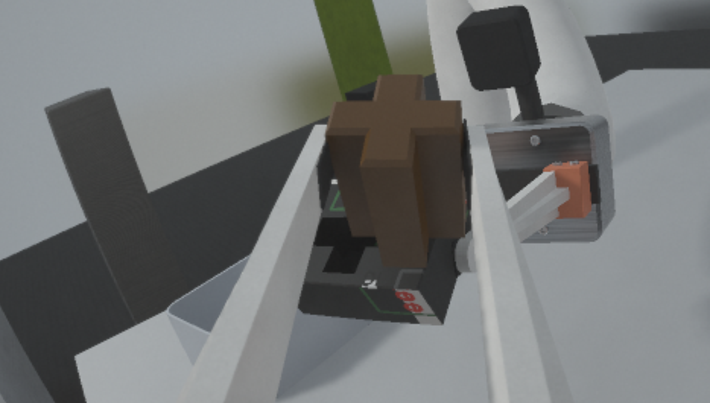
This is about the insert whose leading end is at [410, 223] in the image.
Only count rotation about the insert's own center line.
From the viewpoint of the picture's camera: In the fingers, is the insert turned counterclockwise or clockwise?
Clockwise

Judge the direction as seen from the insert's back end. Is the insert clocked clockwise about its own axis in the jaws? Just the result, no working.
Yes

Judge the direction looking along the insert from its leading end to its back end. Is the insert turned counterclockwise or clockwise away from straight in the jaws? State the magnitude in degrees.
Counterclockwise, 4 deg

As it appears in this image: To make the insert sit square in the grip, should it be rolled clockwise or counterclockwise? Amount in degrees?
Counterclockwise, 4 deg
